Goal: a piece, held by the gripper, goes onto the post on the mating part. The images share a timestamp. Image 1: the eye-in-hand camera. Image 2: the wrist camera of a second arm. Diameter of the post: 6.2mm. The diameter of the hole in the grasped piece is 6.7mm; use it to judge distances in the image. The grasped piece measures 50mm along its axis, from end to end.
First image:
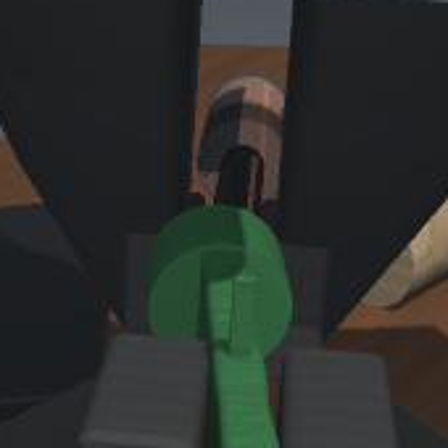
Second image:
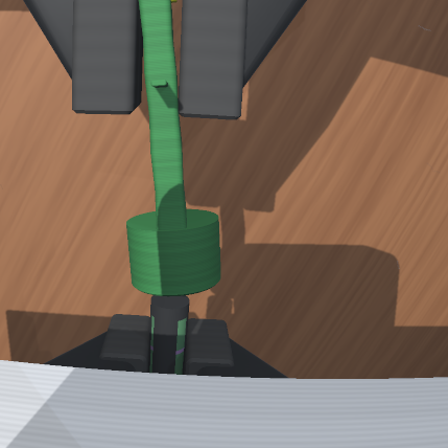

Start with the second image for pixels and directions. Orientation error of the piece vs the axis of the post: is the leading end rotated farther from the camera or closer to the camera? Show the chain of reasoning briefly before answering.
If it were straight, the piece would be seen about 65° from end-on
It's seen about 70° from end-on
Its rear end leans 70 - 65 = 5° farther from the camera, so its leading end points closer to the camera
Answer: closer
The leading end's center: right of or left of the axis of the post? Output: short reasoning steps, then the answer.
Leading end at (176, 280), post at (170, 299)
Gap along the axis ≈ 8.1 mm
Pushed straight on, it lands at (173, 331)
Its miss has a component of 4.9 px right
Scale that way ≈ 6.59 px/mm
Offset = 4.9 / 6.59 = 0.7 mm
Answer: right
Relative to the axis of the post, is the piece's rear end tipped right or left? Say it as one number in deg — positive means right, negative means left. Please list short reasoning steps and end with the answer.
Leading end at (176, 280)
30 mm back along its center line: (160, 53)
If it were straight, that would be at (188, 51)
The difference has a component of 28.1 px left
At about 8.16 px/mm, that's 28.1 / 8.16 = 3.4 mm
Its rear end leans asin(3.4 / 30) = 7° that way, so its leading end points right
Answer: -7
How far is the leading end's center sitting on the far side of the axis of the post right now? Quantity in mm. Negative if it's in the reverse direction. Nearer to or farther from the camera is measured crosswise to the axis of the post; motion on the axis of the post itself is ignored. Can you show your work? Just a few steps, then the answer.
The second image: leading end at (176, 280), post at (170, 299)
The first image: leading end at (215, 265), post at (220, 328)
Let g be the gap along the axis, d the offset away from the second image's camera, and s the offset to the right in the second image
s ≈ 0.7 mm
In the second image it looks 2.7 mm out along the axis: 0.89 g + 0.46 d = 2.7
In the first image it looks -5.6 mm out along the axis: 0.4 g + 0.91 d + 0.05 s = -5.6
Solving: g = 8.1 mm, d = -9.7 mm
Answer: -9.7
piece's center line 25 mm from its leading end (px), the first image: (233, 414)
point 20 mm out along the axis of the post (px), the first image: (208, 422)
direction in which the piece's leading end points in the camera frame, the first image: [-0.06, -0.41, 0.91]
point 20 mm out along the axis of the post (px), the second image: (176, 177)
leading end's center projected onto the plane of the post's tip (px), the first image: (220, 235)
